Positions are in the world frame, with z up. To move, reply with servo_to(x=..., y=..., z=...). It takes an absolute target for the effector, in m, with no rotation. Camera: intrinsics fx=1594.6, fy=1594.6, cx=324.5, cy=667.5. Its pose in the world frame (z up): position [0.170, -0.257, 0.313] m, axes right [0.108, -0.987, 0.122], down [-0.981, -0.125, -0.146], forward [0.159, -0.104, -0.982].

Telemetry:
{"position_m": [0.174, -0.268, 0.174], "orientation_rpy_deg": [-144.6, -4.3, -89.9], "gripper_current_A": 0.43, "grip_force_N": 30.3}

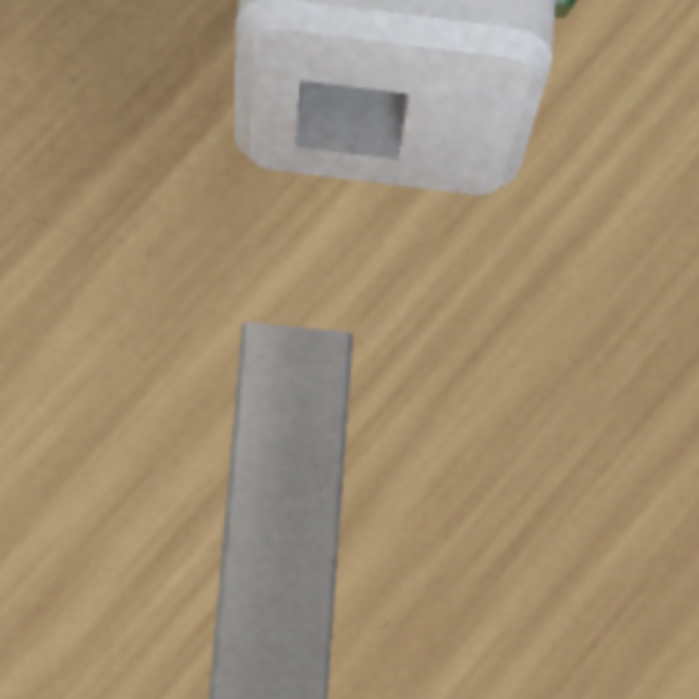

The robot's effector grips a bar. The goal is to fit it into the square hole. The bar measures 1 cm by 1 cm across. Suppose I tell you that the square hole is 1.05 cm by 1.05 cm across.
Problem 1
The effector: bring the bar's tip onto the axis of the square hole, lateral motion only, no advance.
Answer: servo_to(x=0.174, y=-0.271, z=0.172)
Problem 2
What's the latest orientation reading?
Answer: [-144.6, -4.3, -89.9]
